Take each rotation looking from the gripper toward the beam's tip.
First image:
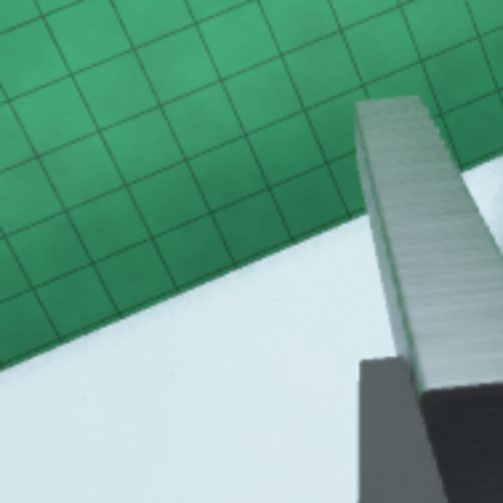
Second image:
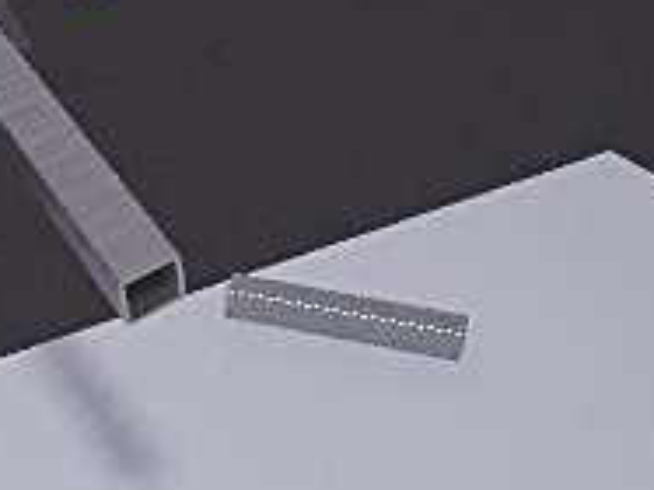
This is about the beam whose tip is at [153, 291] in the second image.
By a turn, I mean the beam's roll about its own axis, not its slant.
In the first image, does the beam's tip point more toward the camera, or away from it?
away
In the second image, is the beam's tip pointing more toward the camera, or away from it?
toward
